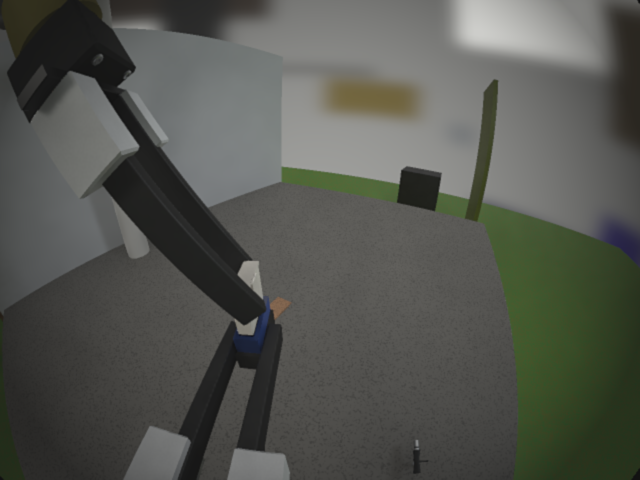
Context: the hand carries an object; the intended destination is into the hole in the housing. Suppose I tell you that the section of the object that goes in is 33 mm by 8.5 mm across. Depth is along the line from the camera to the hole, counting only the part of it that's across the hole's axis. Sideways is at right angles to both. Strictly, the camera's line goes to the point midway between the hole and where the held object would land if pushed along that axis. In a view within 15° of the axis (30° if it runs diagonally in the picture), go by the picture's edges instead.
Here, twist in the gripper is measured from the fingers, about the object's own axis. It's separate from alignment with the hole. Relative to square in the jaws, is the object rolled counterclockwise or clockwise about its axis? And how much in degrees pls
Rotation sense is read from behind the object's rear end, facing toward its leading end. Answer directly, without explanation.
20.9° clockwise

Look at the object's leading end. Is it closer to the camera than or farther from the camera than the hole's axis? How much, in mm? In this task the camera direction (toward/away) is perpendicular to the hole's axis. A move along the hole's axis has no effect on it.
1.5 mm closer

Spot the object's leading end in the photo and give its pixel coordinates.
(251, 314)

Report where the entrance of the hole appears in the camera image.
(251, 315)

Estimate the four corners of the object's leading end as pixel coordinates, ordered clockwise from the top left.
(250, 296), (263, 297), (253, 335), (238, 334)

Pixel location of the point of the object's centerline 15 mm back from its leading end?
(247, 295)

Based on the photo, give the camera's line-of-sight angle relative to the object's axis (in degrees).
47.4

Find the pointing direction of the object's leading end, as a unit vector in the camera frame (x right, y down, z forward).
[0.00, 0.90, 0.44]

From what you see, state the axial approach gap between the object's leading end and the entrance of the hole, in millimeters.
2.5

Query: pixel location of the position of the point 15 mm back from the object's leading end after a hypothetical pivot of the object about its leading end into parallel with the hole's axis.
(247, 295)

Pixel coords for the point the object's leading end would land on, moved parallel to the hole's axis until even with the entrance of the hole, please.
(252, 317)
